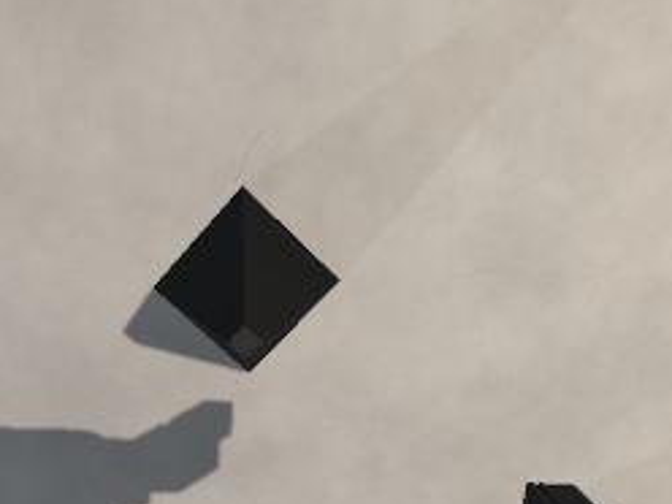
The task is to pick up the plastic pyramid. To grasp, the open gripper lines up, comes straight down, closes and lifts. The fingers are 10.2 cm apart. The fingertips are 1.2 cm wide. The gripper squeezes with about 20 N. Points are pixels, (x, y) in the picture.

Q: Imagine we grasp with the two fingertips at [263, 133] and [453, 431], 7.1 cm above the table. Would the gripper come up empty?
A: Yes.
